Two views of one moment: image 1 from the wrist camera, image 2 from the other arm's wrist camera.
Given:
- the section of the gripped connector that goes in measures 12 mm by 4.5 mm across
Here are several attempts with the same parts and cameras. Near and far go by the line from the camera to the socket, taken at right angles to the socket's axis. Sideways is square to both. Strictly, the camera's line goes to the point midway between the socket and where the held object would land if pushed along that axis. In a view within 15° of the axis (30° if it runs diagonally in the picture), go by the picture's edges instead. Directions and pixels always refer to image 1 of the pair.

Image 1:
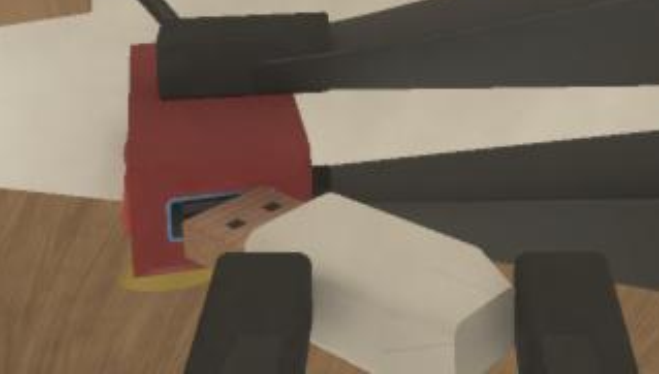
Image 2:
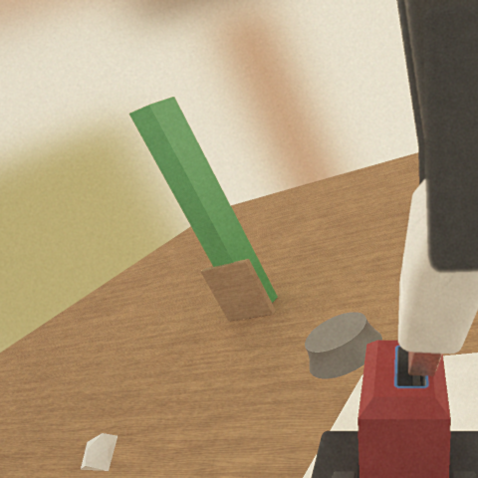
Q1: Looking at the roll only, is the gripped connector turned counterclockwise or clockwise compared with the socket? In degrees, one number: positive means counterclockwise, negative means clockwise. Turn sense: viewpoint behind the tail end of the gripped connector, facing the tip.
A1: 0

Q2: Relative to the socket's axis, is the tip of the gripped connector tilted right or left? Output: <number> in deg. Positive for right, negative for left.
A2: -35

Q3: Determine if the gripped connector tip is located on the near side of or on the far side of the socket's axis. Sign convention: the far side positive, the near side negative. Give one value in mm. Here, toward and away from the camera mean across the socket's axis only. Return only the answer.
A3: -1.8

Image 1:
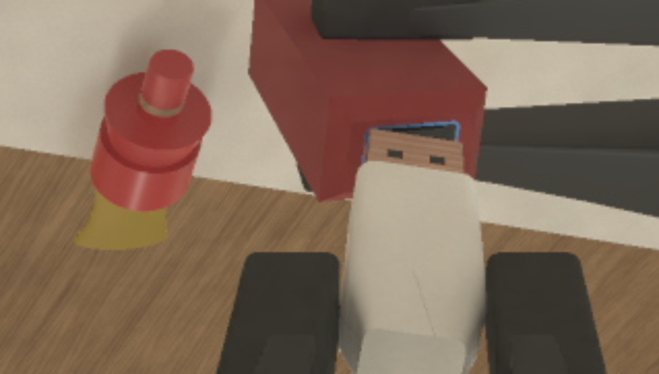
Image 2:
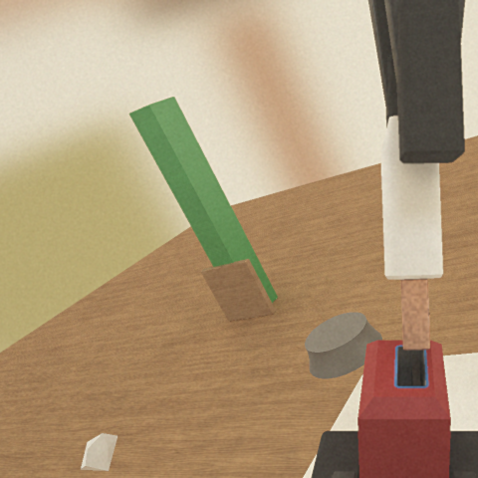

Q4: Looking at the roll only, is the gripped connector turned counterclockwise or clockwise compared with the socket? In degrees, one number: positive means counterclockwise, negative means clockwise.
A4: -3

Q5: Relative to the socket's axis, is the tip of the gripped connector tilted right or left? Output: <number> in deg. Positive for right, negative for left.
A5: 18

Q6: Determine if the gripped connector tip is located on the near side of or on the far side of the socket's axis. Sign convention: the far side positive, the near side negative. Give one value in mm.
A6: -1.7

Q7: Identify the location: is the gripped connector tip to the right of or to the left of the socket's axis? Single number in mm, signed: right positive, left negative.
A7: -0.3
